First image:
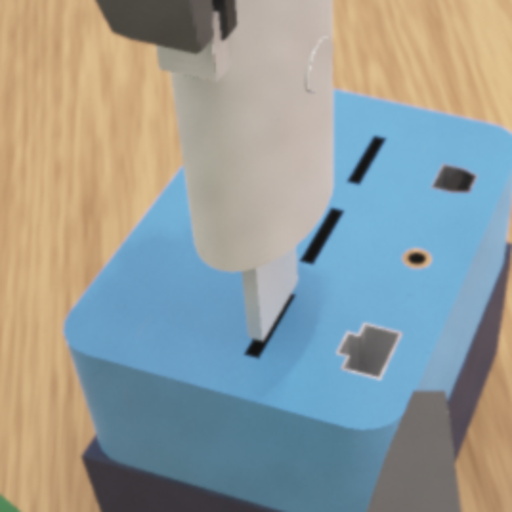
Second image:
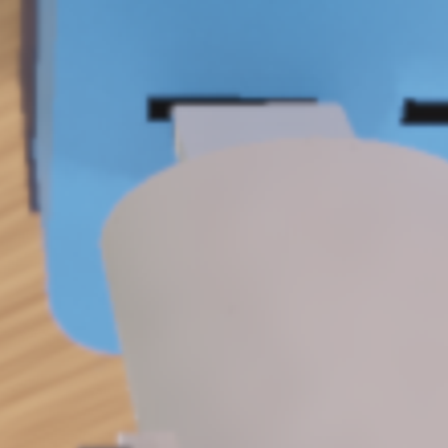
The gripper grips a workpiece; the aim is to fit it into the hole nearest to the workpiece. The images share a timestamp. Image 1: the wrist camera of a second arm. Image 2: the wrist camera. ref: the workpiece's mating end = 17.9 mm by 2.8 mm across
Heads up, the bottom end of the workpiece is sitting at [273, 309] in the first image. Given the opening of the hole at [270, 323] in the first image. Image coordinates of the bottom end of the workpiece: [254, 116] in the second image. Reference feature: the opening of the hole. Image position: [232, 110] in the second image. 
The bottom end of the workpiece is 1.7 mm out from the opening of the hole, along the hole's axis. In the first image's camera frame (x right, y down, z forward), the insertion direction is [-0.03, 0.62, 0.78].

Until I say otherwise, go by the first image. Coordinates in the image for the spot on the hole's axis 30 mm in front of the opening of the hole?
[258, 195]
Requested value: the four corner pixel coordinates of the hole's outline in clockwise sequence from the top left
[281, 290], [296, 294], [258, 358], [243, 354]
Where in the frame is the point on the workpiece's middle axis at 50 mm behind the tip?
[256, 65]
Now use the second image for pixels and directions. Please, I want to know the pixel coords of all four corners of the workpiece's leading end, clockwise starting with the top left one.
[175, 106], [335, 103], [332, 126], [173, 129]
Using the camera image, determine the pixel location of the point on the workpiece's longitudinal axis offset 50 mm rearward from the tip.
[361, 394]
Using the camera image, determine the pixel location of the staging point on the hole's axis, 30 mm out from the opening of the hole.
[274, 258]
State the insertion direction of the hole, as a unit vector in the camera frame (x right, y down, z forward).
[-0.06, -0.65, 0.76]
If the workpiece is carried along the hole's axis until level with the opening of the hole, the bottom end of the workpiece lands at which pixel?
[252, 109]
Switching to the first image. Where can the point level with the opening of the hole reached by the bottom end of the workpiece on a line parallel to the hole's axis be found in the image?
[274, 316]
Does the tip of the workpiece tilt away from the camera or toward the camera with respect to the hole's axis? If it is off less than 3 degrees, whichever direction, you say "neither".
neither
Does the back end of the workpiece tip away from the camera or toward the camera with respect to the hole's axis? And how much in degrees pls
Away, 2 degrees
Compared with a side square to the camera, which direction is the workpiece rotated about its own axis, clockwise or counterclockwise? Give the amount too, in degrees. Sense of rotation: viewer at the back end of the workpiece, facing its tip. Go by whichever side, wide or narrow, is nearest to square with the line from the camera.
Clockwise, 25 degrees
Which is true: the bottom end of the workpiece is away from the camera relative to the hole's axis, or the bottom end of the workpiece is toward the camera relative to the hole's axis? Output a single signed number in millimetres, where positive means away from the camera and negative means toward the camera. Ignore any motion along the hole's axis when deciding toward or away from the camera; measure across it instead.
2.0
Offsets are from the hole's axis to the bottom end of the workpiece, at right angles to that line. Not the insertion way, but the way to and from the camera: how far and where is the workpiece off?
2.0 mm too far from the camera
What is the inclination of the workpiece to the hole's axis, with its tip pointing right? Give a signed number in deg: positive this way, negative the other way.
-1
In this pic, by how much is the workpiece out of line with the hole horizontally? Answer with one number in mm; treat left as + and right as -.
-0.9 mm
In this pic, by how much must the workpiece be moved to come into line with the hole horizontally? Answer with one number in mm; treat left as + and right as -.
+0.9 mm
